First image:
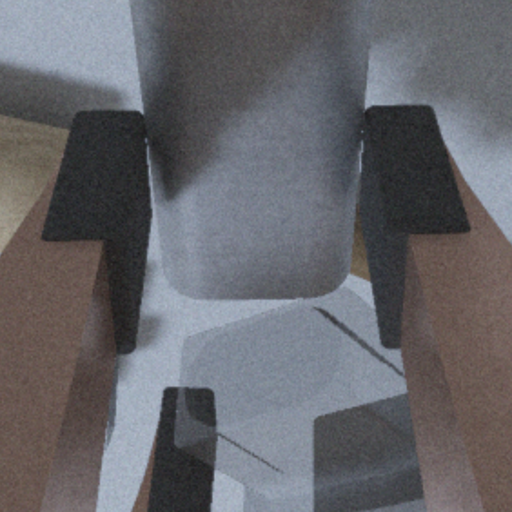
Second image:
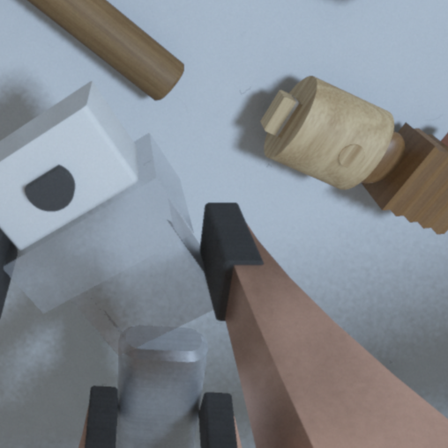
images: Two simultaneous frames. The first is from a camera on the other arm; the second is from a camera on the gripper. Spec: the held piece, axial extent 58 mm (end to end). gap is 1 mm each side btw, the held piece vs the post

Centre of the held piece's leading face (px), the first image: x=260, y=366
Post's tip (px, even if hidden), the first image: x=256, y=268
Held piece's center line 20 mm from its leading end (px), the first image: x=332, y=416
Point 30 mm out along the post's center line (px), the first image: x=258, y=381
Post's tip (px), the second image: x=163, y=337
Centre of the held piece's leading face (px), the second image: x=166, y=308
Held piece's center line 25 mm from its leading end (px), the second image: x=114, y=239
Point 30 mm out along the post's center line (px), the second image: x=170, y=254
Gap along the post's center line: 16.5 mm
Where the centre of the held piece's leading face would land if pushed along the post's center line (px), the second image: x=163, y=352
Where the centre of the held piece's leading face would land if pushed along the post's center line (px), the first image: x=259, y=301

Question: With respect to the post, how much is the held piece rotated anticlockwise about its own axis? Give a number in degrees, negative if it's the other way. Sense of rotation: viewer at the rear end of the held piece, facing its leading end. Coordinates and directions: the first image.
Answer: 4

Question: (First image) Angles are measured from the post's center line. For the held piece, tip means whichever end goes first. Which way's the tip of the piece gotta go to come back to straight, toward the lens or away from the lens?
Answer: Away

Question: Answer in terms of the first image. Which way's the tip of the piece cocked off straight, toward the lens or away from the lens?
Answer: Toward

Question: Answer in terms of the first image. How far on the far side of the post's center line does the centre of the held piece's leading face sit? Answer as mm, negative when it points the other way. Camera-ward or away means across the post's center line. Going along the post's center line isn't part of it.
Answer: -5.3

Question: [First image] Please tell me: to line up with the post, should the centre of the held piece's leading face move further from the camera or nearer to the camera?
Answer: Further

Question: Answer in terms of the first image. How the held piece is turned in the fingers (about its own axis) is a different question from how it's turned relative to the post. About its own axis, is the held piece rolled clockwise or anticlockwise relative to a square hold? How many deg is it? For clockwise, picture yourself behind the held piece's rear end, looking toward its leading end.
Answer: 2 degrees clockwise

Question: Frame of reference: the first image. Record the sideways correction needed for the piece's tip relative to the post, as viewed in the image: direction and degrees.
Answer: Right, 34°
